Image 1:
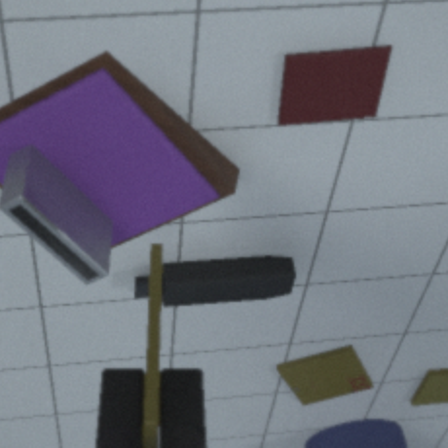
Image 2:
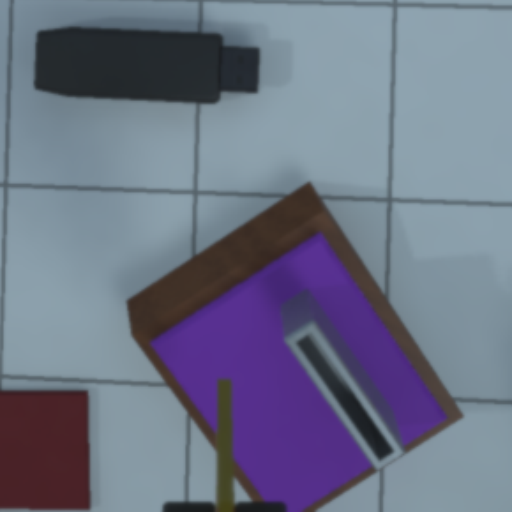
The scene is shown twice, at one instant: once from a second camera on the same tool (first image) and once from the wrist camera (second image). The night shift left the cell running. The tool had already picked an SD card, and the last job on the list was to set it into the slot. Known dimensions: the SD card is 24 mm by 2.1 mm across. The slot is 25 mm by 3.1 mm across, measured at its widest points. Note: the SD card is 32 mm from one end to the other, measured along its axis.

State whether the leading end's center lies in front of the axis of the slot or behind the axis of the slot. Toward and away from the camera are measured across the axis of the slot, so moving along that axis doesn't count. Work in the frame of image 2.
Behind

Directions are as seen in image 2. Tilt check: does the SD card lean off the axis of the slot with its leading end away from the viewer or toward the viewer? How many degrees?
0.4° away

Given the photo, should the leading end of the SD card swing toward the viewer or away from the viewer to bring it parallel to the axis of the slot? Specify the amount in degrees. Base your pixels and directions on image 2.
0.4° toward

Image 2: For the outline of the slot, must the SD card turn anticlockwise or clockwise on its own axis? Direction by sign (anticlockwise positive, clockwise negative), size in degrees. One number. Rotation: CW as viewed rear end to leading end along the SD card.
34.8

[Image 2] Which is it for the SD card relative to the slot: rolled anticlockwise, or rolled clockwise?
Clockwise

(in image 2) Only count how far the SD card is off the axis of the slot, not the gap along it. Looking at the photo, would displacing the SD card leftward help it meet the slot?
No
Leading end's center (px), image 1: (156, 286)
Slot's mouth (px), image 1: (55, 243)
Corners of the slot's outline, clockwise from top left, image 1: (7, 210), (20, 204), (99, 275), (87, 280)
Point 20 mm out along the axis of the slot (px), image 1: (42, 336)
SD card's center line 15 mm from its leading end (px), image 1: (153, 362)
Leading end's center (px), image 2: (223, 453)
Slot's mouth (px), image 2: (345, 397)
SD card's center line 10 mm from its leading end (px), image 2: (223, 490)
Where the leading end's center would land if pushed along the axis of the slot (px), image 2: (223, 415)
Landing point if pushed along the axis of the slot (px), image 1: (157, 234)

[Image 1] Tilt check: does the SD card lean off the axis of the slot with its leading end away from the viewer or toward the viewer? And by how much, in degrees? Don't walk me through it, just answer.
0.5° toward

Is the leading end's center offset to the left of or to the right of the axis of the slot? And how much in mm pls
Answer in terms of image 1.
19.4 mm right
